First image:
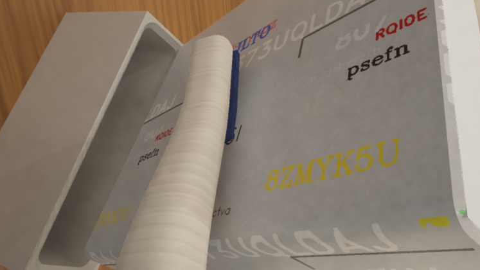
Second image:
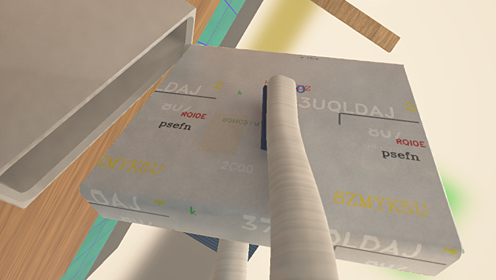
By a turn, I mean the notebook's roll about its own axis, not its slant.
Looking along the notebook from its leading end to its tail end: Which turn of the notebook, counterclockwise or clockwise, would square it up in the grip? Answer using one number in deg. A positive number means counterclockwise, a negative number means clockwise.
-3.2

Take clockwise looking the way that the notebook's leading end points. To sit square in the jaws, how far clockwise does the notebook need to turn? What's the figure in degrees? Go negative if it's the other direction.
-3.2

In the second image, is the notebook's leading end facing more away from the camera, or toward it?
Away

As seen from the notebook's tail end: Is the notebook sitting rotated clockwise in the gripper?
Yes
